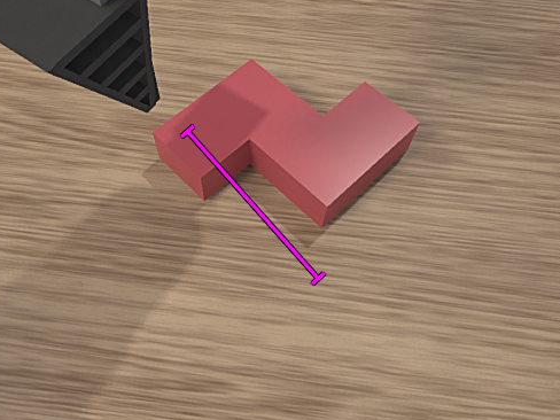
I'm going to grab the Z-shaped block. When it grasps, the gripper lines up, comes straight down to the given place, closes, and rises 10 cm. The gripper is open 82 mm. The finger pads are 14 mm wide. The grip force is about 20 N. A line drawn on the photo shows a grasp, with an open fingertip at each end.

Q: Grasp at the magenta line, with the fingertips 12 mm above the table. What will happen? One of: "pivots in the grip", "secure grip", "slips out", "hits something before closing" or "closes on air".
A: hits something before closing
